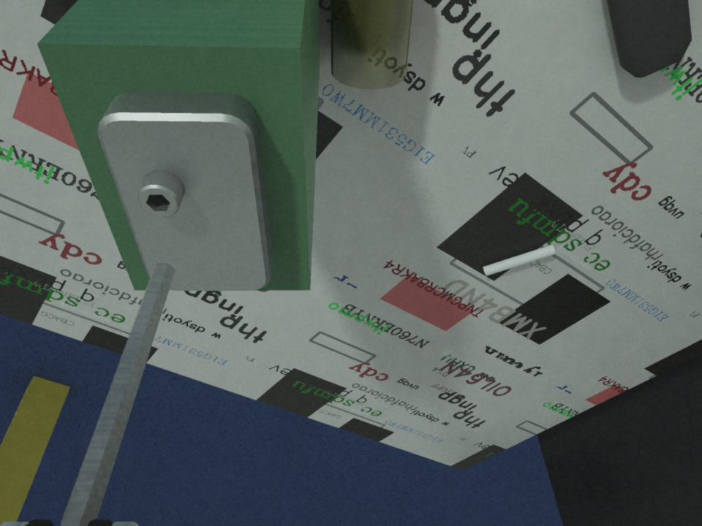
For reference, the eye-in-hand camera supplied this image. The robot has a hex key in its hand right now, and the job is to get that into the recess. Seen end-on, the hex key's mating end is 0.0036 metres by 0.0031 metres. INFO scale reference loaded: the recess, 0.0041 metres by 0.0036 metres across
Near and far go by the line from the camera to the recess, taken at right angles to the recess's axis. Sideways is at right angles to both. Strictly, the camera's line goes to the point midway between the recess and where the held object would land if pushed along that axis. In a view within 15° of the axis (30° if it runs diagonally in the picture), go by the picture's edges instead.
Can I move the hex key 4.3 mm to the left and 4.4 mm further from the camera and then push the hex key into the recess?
Not yet. That move goes the wrong way. Swing the hex key's tail end 5 degrees further from the camera, pivoting on its tip. Shift the hex key 4.3 mm to the left and 4.4 mm nearer to the camera. Then push it straight in.

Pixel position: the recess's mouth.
(158, 202)

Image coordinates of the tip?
(164, 269)

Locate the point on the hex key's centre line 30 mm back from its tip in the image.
(108, 432)

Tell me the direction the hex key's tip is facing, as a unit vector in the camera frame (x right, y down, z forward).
[-0.05, -0.64, 0.77]

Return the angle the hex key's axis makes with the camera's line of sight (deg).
43 degrees

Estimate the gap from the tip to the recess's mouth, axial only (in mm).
10.0 mm

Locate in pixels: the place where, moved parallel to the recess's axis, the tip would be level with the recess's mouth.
(177, 228)
